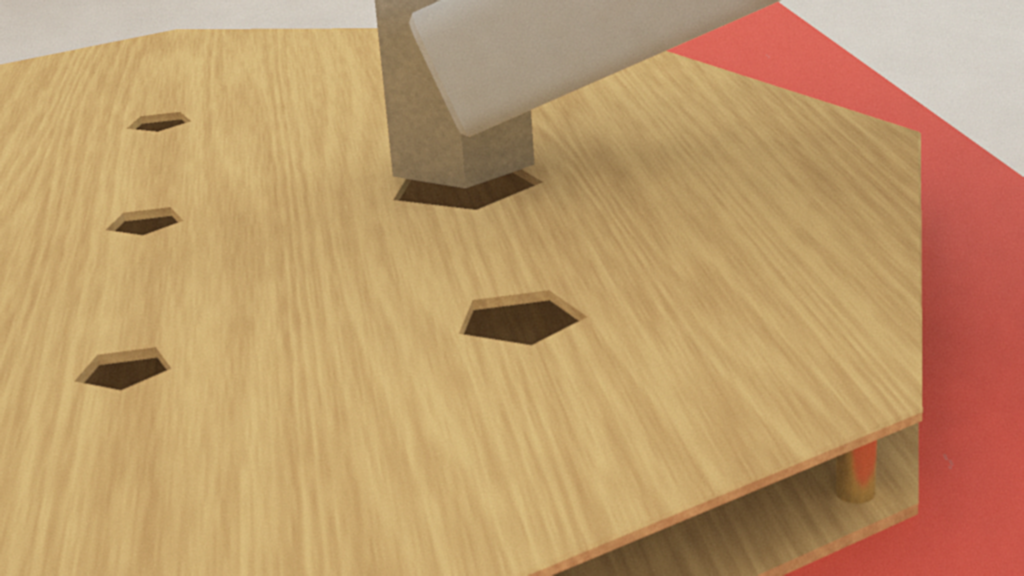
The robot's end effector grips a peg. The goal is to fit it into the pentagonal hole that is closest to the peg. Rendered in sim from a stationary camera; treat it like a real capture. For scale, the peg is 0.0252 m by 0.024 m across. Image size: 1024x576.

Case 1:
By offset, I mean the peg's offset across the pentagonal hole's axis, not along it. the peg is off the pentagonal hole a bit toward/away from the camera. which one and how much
away, 4.2 mm

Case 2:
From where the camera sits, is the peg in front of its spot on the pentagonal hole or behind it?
behind

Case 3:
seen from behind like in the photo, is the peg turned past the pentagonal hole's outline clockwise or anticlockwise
clockwise
